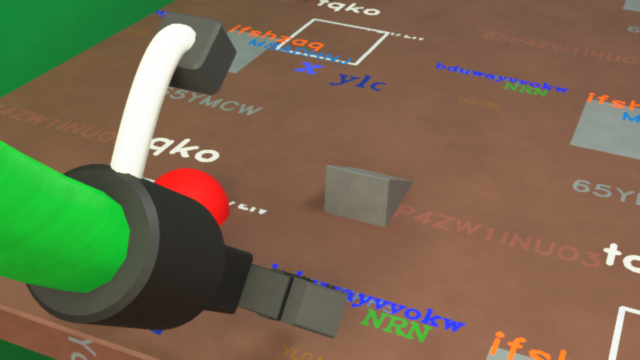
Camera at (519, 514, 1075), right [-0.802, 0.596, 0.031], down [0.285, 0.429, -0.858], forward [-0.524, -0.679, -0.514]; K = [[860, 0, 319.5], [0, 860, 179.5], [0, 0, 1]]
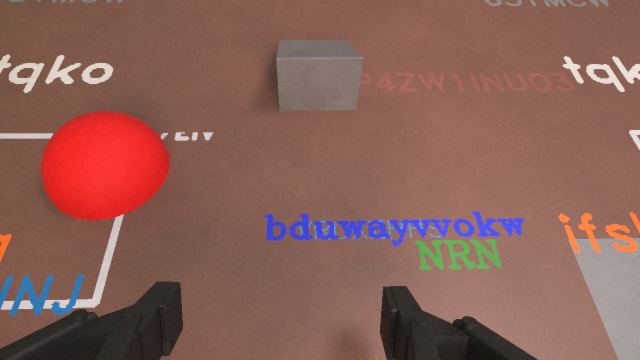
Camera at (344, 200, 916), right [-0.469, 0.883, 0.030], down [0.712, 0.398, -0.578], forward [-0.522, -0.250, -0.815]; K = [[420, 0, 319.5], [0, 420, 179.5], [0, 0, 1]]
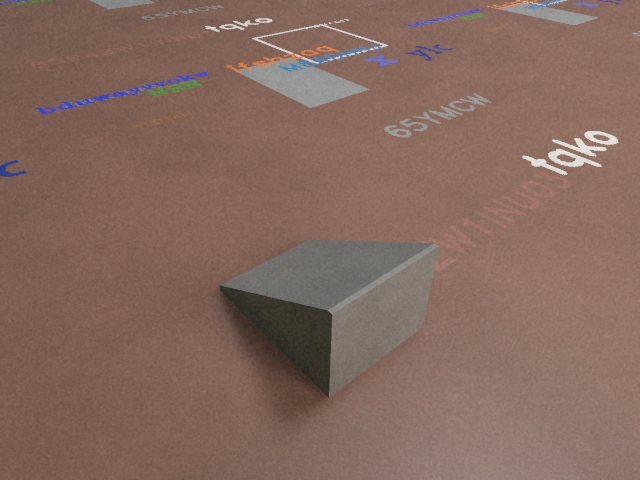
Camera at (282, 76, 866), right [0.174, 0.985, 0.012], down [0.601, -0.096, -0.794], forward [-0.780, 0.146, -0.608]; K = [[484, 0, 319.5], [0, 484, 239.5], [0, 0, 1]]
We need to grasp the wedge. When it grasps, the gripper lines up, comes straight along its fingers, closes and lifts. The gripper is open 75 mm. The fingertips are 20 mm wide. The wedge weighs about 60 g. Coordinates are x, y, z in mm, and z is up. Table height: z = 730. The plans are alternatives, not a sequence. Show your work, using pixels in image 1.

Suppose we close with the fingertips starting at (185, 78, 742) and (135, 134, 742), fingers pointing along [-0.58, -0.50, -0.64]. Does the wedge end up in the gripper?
Open fingertips: (316, 184) and (416, 198)
Their height above the table: 12 mm
Way in: clear.
The fingers overlap it by 37 mm from their tips.
Width at the pads: 51 mm
Once gripped, the pads press on it about 5° from head-on.
Weight: about 60 g
Center of mass: (366, 188)
The pads can hold that.
Answer: Yes

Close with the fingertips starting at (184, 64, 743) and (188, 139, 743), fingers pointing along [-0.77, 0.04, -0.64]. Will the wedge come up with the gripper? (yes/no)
Open fingertips: (306, 175) and (364, 222)
Their height above the table: 13 mm
Way in: clear.
The fingers overlap it by 15 mm from their tips.
They meet a corner or a slope.
That's too steep for friction to hold.
Answer: no

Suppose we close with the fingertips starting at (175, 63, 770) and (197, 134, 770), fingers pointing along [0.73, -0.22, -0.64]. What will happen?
Open fingertips: (315, 140) and (352, 190)
Their height above the table: 40 mm
Way in: clear.
The fingers overlap it by 10 mm from their tips.
They meet a corner or a slope.
That's too steep for friction to hold.
Answer: It slips out of the fingers as they lift.

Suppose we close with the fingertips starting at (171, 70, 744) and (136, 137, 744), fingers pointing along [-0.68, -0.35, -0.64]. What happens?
Open fingertips: (325, 172) and (418, 197)
Their height above the table: 14 mm
Way in: clear.
The fingers overlap it by 39 mm from their tips.
Width at the pads: 47 mm
Once gripped, the pads press on it head-on.
Weight: about 60 g
Center of mass: (366, 188)
The pads can hold that.
Answer: It's held firmly, and lifts cleanly.

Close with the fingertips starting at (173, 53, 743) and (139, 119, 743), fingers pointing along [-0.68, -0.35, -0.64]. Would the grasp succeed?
Open fingertips: (309, 165) and (399, 189)
Their height above the table: 13 mm
Way in: a finger hits the wedge at (385, 180).
Answer: No.

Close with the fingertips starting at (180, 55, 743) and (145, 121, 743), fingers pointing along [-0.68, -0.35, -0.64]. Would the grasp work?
Open fingertips: (303, 168) and (394, 193)
Their height above the table: 13 mm
Way in: a finger hits the wedge at (384, 179).
Answer: No

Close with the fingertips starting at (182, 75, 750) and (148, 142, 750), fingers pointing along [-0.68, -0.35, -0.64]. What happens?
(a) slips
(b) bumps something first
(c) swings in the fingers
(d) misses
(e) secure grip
Open fingertips: (316, 173) and (411, 199)
Their height above the table: 20 mm
Way in: clear.
The fingers overlap it by 26 mm from their tips.
Width at the pads: 47 mm
Once gripped, the pads press on it head-on.
Weight: about 60 g
Center of mass: (366, 188)
The pads can hold that.
Answer: e
